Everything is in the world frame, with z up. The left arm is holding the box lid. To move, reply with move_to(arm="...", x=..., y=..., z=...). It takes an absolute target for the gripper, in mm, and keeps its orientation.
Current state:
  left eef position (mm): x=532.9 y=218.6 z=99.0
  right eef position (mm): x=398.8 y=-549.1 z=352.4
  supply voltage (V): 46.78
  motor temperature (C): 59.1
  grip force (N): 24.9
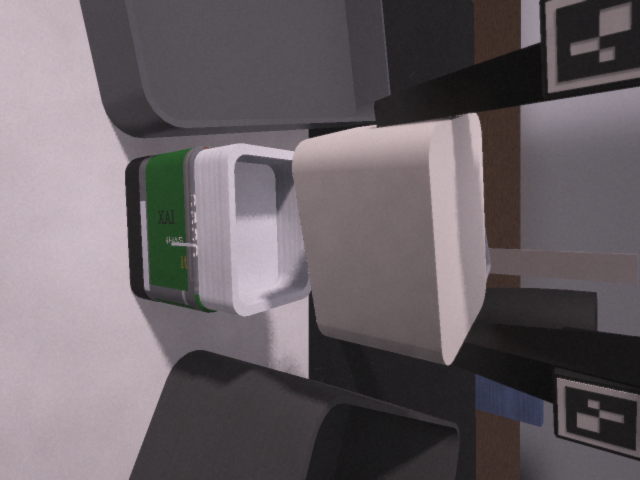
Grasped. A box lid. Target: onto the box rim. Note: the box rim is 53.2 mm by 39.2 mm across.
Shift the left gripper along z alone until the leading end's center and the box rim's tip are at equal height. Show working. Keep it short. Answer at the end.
Now at x=532.9 y=218.6 z=99.0
Move by x=0.0 y=0.0 z=-25.2
x: 532.9 + 0.0 = 532.9
y: 218.6 + 0.0 = 218.6
z: 99.0 - 25.2 = 73.8
So: move_to(arm="left", x=532.9, y=218.6, z=73.8)

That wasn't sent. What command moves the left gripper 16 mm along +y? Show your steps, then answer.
Now at x=532.9 y=218.6 z=99.0
Move by x=0.0 y=16.0 z=0.0
x: 532.9 + 0.0 = 532.9
y: 218.6 + 16.0 = 234.6
z: 99.0 + 0.0 = 99.0
So: move_to(arm="left", x=532.9, y=234.6, z=99.0)
